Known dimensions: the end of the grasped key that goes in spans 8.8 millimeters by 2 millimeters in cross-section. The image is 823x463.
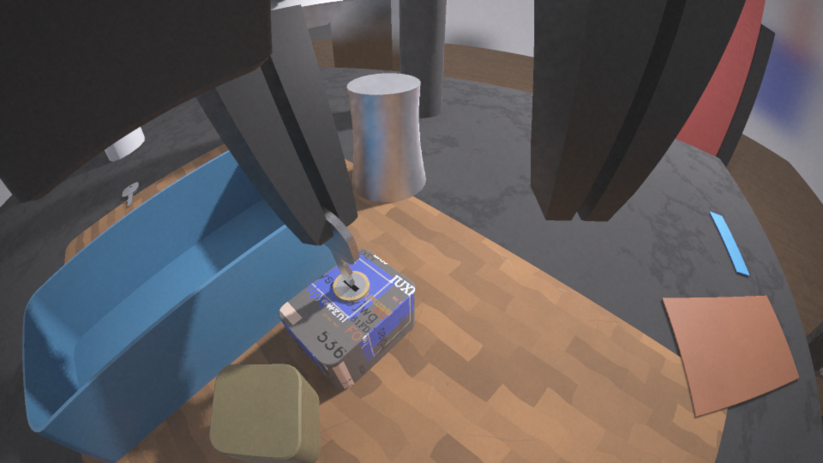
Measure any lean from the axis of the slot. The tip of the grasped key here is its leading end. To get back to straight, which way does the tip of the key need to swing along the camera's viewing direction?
Toward the camera
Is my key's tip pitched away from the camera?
Yes.
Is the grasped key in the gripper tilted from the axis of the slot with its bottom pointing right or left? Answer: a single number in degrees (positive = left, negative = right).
-4
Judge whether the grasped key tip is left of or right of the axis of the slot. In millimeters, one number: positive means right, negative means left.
0
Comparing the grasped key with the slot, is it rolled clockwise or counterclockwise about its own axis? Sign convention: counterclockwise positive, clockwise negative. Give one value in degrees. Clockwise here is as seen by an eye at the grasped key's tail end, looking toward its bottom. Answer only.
2
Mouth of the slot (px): (351, 285)
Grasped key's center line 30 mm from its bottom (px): (337, 249)
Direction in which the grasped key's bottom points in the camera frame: [0.03, 0.59, 0.81]
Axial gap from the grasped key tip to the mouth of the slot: 2 mm
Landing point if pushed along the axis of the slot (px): (351, 285)
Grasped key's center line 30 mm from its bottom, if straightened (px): (340, 239)
